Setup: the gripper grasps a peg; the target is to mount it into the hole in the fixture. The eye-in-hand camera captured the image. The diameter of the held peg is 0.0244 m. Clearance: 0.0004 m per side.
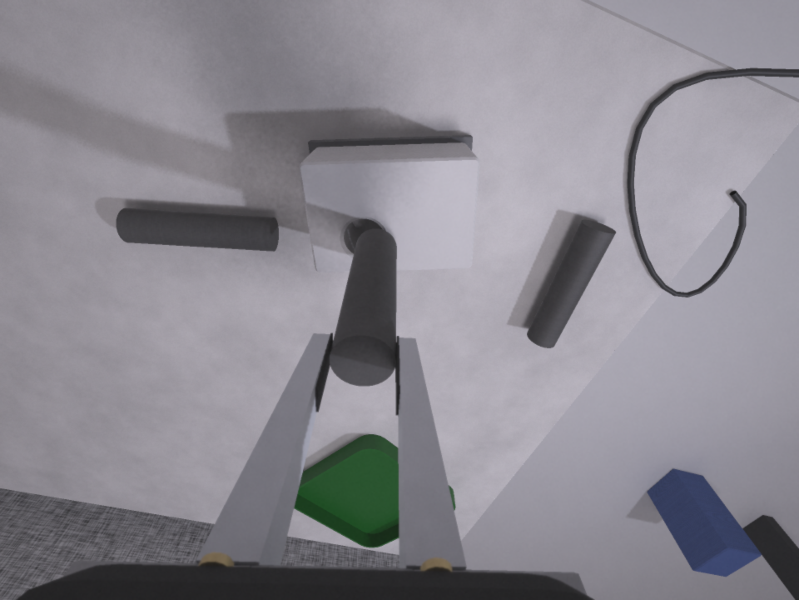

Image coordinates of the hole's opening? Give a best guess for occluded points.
(364, 239)

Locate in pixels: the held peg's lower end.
(376, 247)

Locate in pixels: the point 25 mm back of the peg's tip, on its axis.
(374, 266)

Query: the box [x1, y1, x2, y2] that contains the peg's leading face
[356, 228, 396, 266]

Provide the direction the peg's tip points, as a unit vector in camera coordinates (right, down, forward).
[0.00, -0.52, 0.85]

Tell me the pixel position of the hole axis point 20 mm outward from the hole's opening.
(361, 253)

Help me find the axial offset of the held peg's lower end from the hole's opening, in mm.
6.3

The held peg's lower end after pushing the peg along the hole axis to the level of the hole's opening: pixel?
(376, 243)
